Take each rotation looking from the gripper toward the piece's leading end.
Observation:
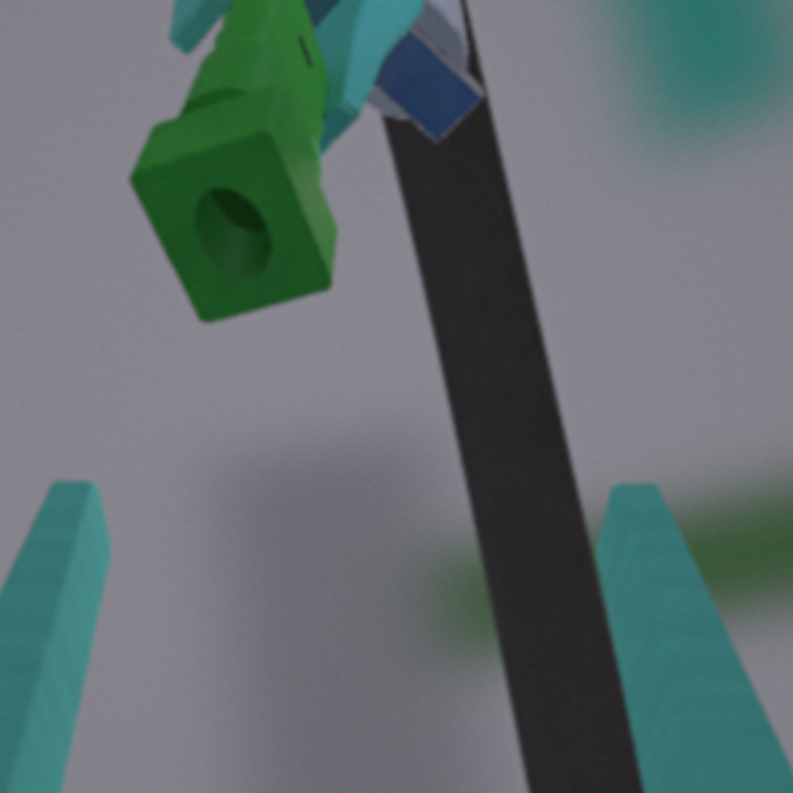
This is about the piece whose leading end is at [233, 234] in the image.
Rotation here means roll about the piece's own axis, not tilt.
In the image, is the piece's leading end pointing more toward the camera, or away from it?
Toward
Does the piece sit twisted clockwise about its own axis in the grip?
No
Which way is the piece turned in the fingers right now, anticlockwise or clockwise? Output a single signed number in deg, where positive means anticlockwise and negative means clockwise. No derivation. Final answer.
29
